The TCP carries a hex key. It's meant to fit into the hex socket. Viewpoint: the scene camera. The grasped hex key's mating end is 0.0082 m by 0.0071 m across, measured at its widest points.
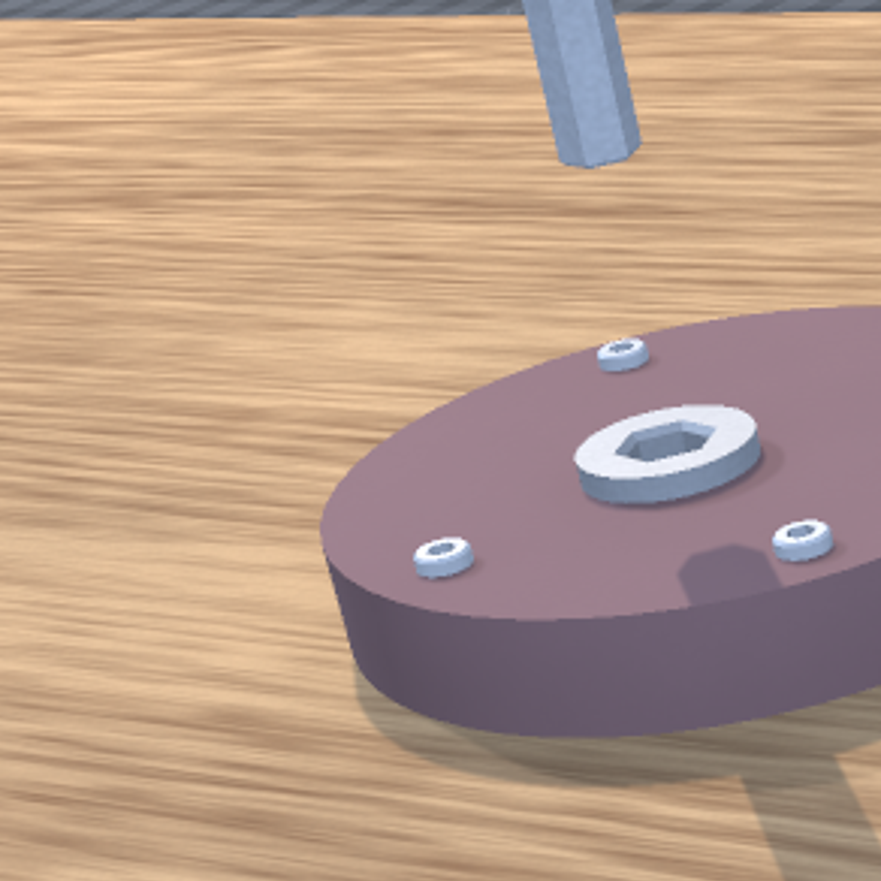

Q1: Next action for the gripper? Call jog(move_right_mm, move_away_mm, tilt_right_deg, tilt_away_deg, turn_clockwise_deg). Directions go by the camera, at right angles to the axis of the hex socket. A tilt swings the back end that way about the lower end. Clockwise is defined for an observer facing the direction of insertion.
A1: jog(0.0, -0.4, 0, 0, 0)
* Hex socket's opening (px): (665, 440)
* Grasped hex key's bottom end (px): (602, 157)
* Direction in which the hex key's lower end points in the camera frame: [0.14, 0.88, 0.46]
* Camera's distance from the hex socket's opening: 32.4 cm
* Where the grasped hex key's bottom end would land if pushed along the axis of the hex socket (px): (665, 439)
